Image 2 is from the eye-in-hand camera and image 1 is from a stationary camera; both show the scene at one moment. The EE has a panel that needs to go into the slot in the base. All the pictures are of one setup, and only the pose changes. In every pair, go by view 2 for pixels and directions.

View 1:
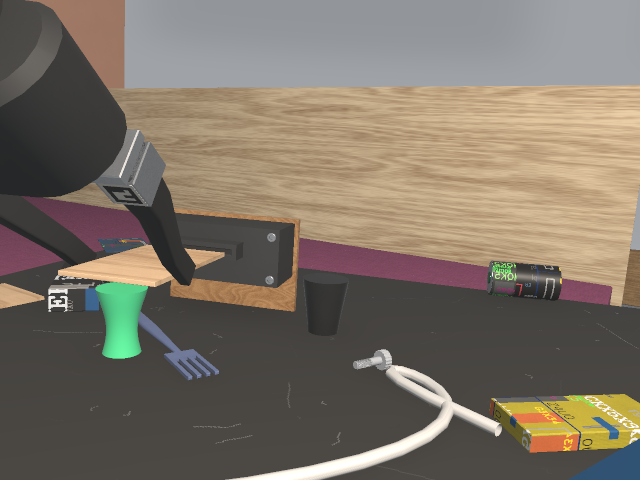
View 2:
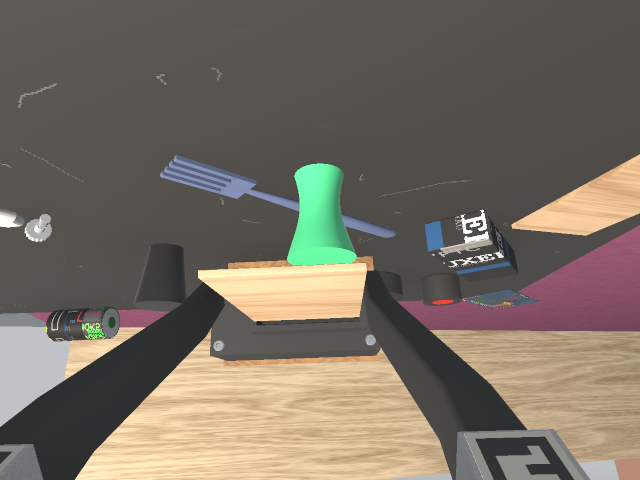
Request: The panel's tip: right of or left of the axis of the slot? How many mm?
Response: right, 0.1 mm
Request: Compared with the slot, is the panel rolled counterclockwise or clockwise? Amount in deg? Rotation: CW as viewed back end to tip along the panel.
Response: 0°
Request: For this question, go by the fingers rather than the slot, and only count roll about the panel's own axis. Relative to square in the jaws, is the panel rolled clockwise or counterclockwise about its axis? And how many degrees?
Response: 0°
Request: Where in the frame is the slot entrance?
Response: (307, 319)
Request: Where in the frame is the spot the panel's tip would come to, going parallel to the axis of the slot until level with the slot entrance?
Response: (308, 319)

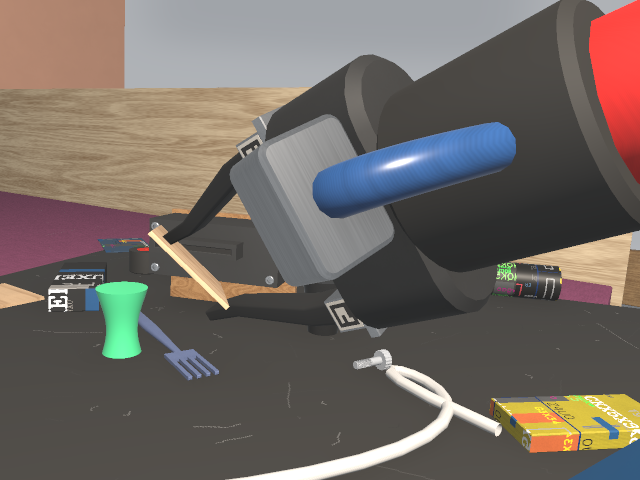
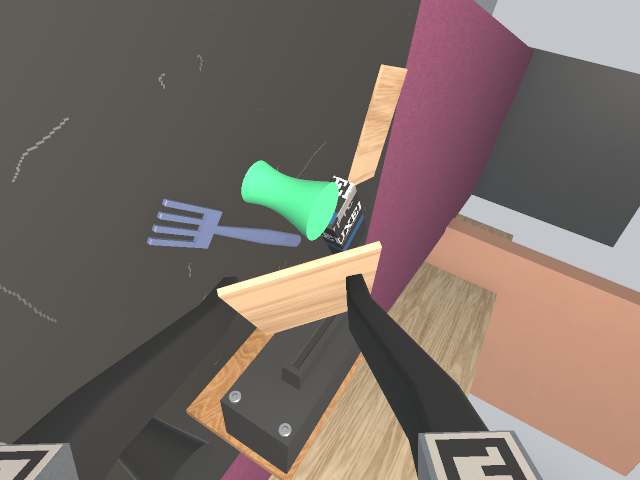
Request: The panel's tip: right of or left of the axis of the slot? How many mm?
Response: left, 4.3 mm
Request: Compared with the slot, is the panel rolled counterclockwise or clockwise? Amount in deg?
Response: clockwise, 43°
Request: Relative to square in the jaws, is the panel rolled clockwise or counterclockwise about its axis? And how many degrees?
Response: counterclockwise, 15°
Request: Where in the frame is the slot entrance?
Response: (323, 326)
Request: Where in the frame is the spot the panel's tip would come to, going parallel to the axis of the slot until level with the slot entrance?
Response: (316, 325)

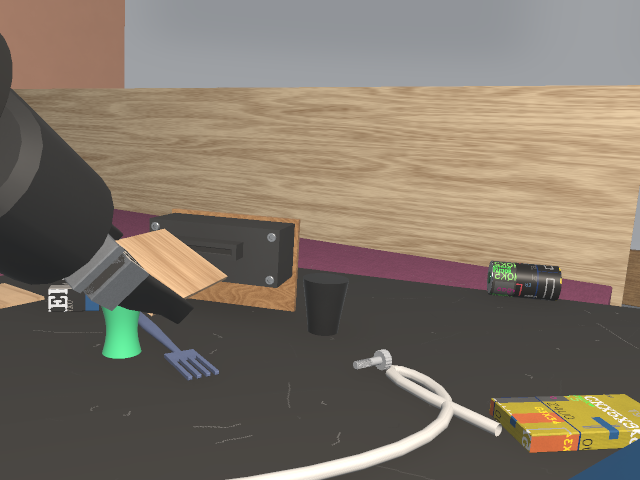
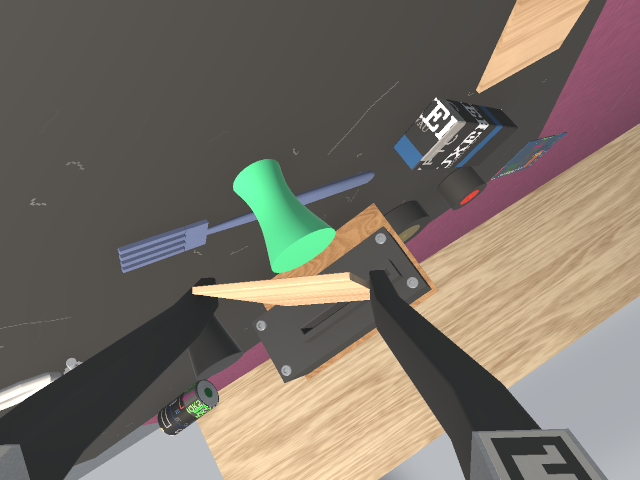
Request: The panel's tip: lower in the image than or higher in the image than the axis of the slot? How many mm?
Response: higher, 0.4 mm
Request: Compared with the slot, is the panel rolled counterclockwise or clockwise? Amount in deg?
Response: clockwise, 30°
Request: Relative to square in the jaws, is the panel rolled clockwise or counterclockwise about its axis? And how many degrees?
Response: counterclockwise, 1°
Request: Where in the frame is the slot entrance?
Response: (344, 301)
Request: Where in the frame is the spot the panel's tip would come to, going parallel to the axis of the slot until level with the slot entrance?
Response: (336, 300)
